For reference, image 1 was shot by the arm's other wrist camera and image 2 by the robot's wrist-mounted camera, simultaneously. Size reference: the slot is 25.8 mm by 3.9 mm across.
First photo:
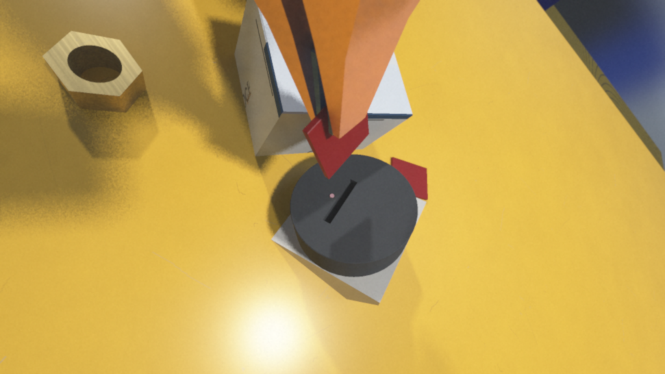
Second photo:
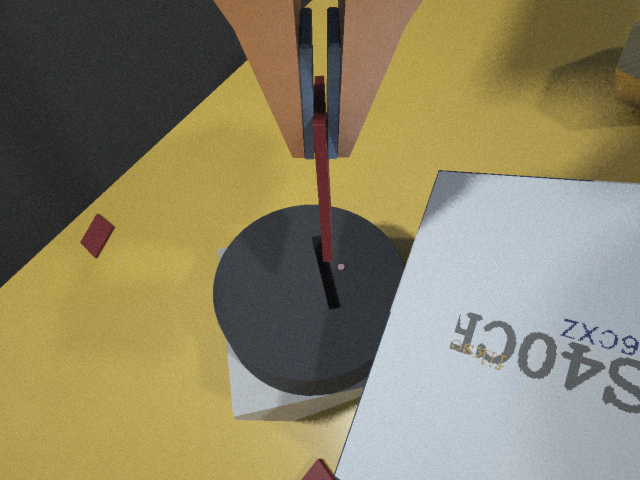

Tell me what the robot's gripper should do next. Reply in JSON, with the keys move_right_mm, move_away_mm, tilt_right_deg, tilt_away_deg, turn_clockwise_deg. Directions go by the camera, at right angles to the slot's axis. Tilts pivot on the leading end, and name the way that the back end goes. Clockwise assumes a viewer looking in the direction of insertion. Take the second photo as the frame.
{"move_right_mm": -0.3, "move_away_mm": 3.7, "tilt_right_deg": 3, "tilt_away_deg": -16, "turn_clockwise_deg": -12}

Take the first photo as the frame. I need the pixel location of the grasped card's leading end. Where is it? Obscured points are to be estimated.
(347, 155)

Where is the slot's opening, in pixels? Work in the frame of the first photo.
(340, 200)

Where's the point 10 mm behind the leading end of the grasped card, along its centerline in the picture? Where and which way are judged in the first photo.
(344, 141)

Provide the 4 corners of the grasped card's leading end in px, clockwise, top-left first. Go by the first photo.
(364, 131), (369, 134), (329, 179), (324, 176)

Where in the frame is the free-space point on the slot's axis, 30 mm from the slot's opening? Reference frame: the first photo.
(341, 157)

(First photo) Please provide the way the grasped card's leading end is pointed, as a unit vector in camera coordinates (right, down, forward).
[0.15, 0.35, 0.93]

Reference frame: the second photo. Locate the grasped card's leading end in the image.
(327, 227)

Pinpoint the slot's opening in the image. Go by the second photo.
(325, 270)

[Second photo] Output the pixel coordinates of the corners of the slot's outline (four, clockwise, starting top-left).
(311, 237), (323, 234), (342, 307), (329, 309)

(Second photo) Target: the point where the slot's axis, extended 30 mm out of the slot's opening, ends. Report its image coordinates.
(326, 210)

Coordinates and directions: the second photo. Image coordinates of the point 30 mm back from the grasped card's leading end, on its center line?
(319, 107)

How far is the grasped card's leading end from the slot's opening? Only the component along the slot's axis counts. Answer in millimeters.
28.0 mm

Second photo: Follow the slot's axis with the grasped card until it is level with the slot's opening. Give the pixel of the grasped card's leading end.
(326, 281)

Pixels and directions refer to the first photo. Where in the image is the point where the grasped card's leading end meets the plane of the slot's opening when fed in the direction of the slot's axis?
(345, 195)
